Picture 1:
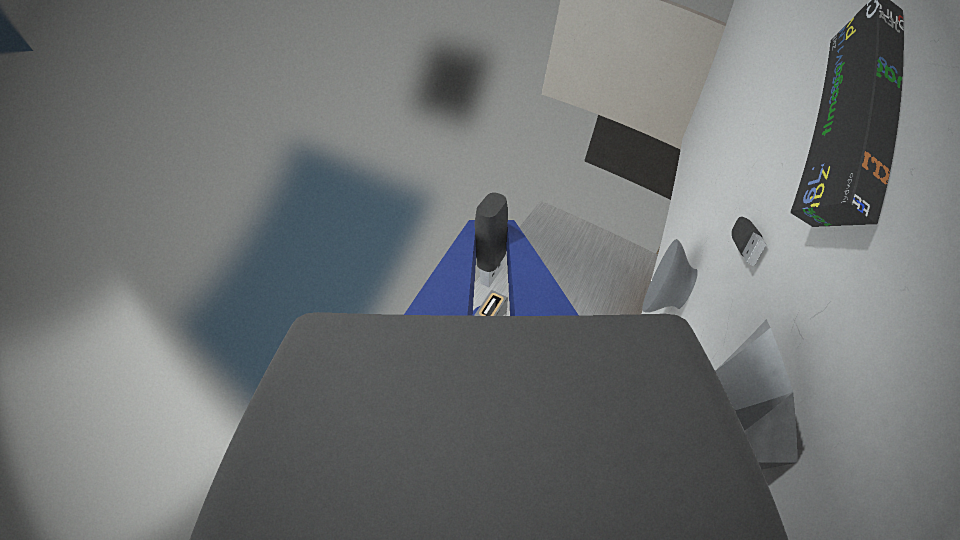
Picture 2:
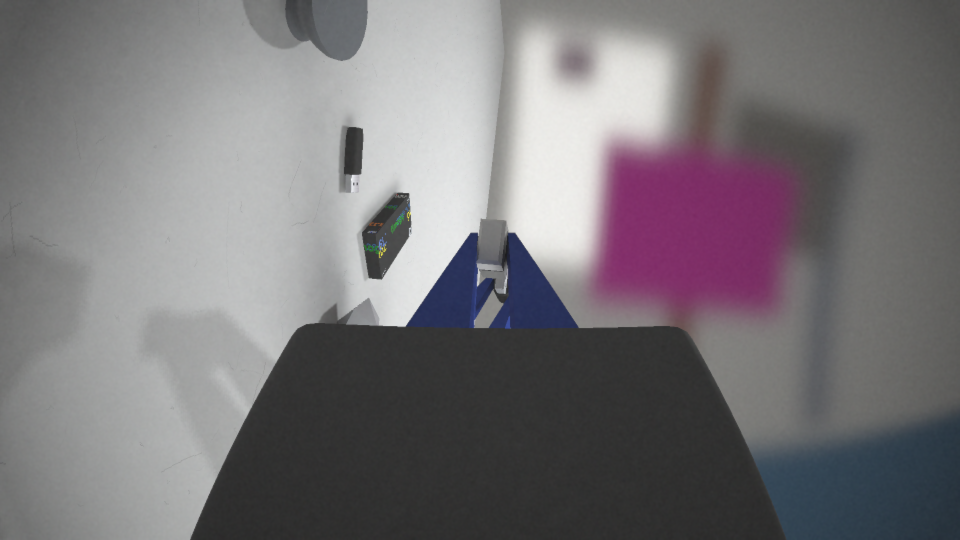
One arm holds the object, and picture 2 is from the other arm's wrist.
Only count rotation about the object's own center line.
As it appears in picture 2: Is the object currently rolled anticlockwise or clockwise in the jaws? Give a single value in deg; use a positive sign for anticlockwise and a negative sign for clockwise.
29
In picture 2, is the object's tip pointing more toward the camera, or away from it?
Toward
